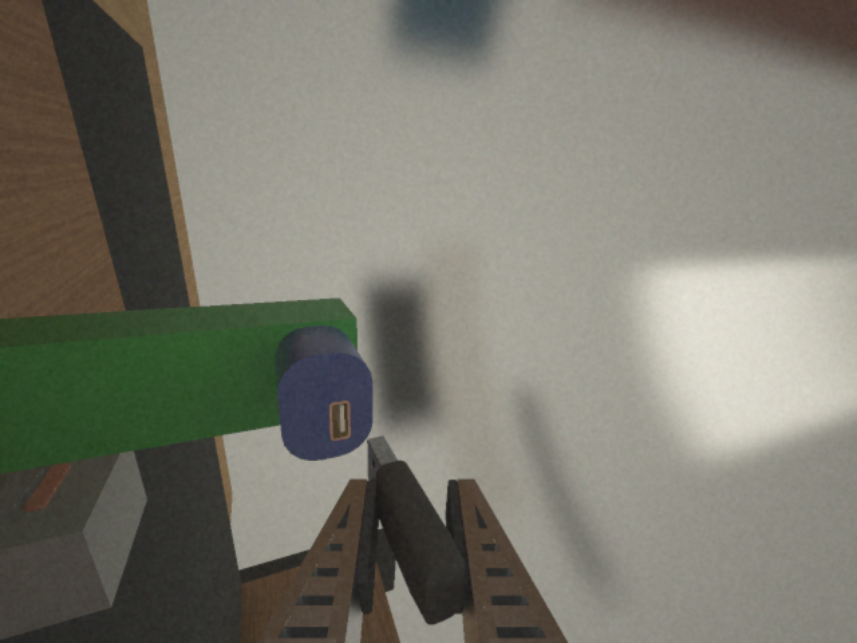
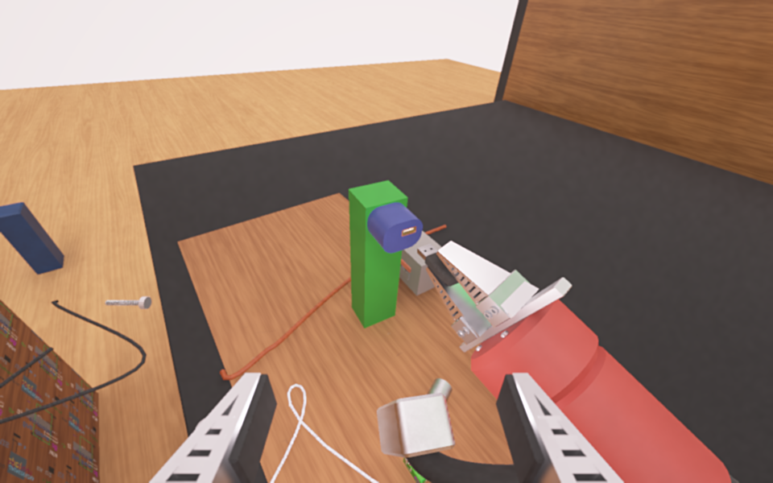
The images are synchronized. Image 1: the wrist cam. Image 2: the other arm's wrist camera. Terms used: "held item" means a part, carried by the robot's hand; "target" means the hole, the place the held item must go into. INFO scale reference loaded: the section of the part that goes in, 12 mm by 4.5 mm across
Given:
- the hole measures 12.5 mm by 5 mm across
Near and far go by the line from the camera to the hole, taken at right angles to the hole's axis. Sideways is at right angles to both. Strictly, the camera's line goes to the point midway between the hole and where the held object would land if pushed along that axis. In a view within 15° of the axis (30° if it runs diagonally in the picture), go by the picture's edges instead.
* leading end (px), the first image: [375, 456]
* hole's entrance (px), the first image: [340, 420]
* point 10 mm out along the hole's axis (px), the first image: [346, 438]
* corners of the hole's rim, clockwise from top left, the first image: [331, 405], [347, 402], [348, 435], [333, 438]
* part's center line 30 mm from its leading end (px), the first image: [423, 550]
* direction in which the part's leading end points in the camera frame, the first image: [-0.39, -0.29, 0.87]
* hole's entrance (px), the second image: [409, 231]
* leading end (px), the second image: [423, 248]
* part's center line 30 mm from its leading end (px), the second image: [448, 272]
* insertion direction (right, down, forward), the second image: [-0.49, -0.56, 0.67]
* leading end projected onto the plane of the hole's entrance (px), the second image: [404, 228]
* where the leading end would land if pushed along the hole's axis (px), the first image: [352, 405]

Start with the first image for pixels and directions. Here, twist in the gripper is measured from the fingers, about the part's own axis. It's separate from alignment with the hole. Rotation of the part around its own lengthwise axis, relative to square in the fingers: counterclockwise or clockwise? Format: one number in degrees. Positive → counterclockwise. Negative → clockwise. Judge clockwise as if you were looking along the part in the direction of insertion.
-2

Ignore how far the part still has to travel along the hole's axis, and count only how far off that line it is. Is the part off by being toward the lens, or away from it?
Toward the lens, 3 mm.

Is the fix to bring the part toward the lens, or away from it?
Away from the lens, 3 mm.

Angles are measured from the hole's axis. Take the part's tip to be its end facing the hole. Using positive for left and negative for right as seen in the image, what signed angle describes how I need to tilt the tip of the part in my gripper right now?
-2°

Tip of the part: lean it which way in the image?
Right

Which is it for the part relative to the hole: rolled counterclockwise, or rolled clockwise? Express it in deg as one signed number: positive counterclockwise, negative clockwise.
0

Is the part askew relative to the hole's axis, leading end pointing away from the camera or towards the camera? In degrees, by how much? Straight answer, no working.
0°

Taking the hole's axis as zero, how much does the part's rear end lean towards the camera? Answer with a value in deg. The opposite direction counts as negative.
0

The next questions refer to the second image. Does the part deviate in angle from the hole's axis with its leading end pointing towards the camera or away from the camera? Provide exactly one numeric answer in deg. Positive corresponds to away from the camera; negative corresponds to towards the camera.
+1

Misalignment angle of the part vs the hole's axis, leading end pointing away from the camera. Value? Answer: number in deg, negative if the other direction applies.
+1
